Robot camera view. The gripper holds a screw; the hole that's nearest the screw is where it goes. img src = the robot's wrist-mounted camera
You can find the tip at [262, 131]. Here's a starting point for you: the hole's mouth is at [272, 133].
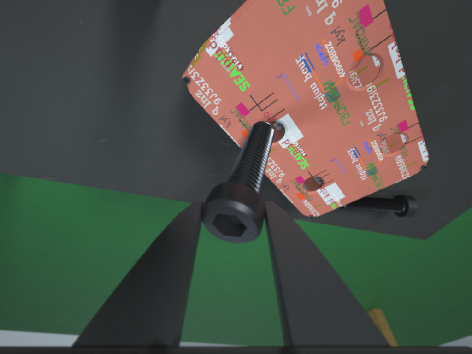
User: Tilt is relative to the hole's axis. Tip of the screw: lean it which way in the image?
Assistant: Left
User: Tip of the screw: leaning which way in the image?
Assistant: Right
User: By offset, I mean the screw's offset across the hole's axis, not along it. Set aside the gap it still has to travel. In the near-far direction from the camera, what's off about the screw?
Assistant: It's too near the camera.
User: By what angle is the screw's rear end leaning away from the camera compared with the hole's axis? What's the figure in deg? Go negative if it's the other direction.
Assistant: -5.5
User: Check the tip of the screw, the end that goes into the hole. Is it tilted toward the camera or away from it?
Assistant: Away from it
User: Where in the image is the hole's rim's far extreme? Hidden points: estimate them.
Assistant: [274, 143]
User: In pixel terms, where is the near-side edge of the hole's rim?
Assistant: [270, 122]
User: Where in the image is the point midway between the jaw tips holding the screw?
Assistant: [233, 205]
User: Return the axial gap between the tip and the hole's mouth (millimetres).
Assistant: 4.2 mm
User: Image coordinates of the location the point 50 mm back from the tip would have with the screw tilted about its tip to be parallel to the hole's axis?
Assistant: [269, 170]
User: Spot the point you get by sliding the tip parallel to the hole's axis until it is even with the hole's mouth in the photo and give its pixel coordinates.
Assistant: [262, 129]
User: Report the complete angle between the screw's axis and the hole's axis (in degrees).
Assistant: 14.7 degrees
